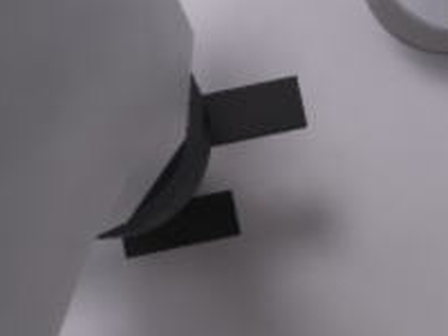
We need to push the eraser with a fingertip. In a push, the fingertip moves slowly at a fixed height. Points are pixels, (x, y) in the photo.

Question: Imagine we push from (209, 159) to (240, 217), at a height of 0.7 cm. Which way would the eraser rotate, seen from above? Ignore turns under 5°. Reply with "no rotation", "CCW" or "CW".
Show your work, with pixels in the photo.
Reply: In the photo, it goes mostly down.
The center of mass is at (180, 224).
The push's line passes right of the center of mass.
Pushing down, right of the center of mass, turns it clockwise.
Answer: CW
